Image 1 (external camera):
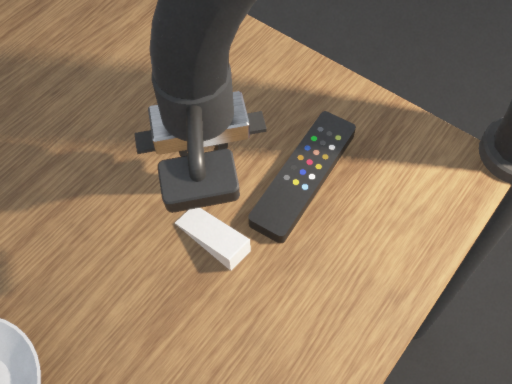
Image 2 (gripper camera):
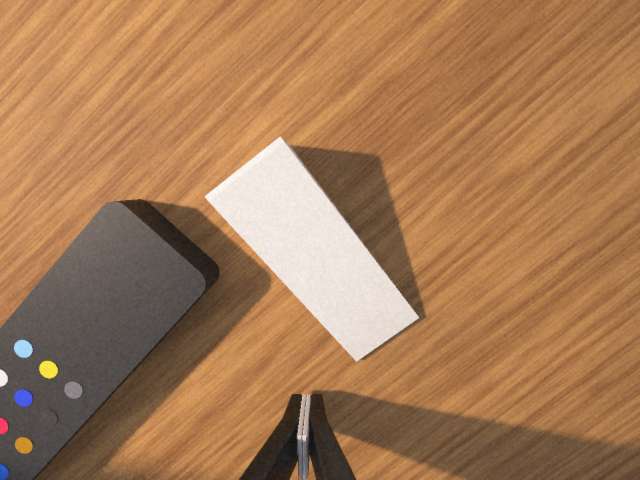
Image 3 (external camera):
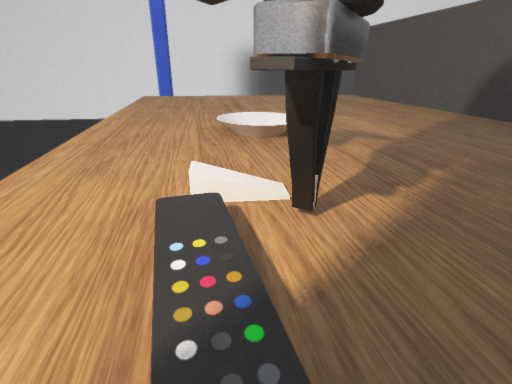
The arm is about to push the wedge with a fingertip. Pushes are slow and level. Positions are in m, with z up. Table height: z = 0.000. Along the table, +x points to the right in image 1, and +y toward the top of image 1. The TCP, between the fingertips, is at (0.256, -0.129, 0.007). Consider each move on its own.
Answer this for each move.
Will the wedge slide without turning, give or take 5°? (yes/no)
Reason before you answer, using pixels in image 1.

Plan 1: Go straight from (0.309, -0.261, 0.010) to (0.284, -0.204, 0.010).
Center of mass: (219, 239)
Path: (254, 291) to (231, 242)
Looking along the push, its line passes 0.011 m right of the center of mass.
Pushing on the right turns it counterclockwise.
Answer: no

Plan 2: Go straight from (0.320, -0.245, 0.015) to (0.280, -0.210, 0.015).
Center of mass: (219, 239)
Path: (265, 275) to (228, 245)
The line of the push goes through the center of mass.
That leaves almost no lever to turn it.
Answer: yes
